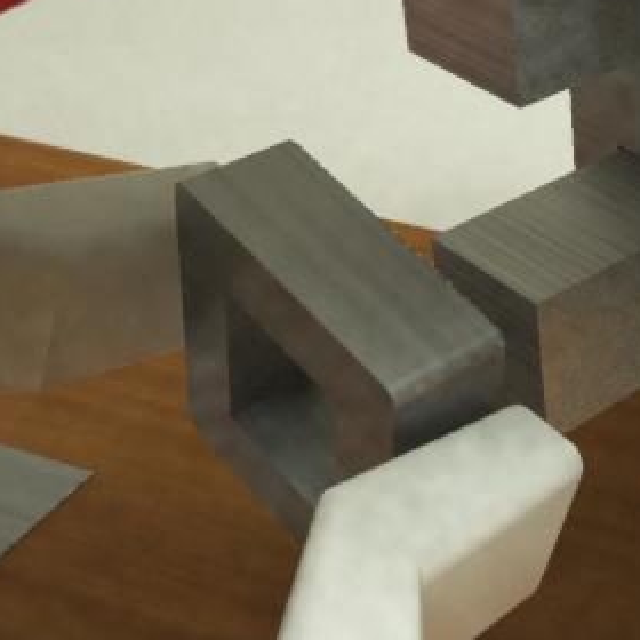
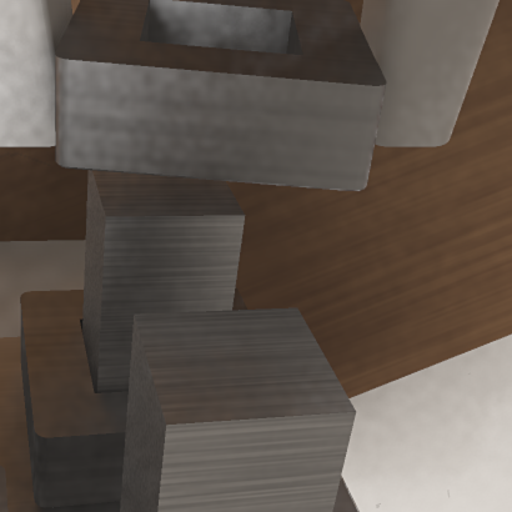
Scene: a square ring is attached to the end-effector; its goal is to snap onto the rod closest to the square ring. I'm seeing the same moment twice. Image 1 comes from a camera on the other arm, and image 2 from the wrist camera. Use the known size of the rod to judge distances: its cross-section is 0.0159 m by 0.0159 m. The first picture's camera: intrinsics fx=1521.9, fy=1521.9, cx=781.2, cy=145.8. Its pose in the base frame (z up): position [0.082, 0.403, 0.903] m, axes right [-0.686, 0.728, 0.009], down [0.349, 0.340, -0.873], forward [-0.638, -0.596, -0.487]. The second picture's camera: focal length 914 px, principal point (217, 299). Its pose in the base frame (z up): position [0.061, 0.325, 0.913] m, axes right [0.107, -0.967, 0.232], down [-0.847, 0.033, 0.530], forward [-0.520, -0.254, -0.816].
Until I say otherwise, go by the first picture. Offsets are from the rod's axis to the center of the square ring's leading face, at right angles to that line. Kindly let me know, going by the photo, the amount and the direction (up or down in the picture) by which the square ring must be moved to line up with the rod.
Down, 3.2 mm
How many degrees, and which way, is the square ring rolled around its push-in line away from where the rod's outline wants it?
13° clockwise.
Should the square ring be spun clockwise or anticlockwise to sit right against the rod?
anticlockwise
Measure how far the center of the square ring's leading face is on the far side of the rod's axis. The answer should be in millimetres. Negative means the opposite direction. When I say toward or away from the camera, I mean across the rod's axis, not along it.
+4.1
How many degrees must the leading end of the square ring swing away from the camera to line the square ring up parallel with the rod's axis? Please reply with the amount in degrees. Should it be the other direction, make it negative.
-1
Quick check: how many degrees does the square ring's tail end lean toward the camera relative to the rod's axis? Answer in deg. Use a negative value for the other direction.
+1
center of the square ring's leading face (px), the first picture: (386, 355)
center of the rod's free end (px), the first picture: (489, 339)
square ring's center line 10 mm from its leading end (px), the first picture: (292, 404)
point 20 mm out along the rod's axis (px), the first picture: (301, 439)
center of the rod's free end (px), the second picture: (163, 185)
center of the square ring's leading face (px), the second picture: (212, 122)
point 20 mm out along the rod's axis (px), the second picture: (177, 15)
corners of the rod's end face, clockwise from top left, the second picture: (88, 158), (213, 158), (245, 215), (105, 216)
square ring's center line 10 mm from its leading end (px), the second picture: (220, 36)
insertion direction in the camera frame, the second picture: [-0.11, 0.85, 0.52]
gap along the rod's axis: 7.9 mm
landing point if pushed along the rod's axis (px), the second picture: (205, 184)
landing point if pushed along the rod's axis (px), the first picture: (456, 319)
